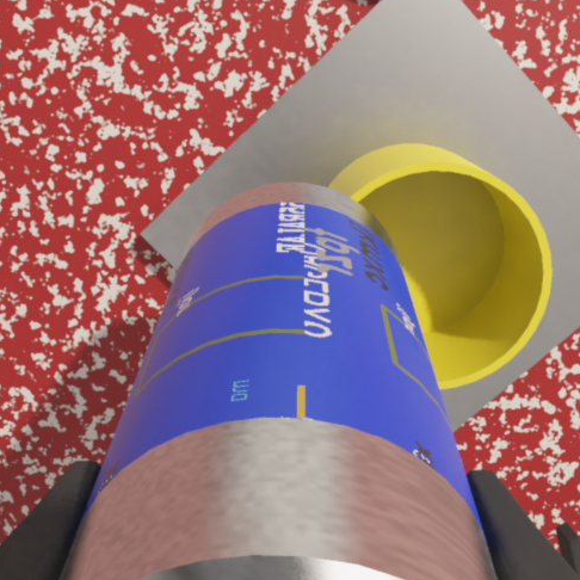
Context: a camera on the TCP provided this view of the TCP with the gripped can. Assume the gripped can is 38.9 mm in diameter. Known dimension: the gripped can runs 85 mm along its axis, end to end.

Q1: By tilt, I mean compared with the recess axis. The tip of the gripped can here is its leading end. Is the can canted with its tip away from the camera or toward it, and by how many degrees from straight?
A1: Tip toward the camera, 8°
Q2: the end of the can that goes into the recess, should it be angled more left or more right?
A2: left
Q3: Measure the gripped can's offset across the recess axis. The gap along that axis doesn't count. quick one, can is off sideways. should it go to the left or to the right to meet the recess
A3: to the right
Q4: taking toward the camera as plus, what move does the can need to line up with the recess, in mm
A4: -10.3 mm
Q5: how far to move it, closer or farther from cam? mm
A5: farther, 10.3 mm
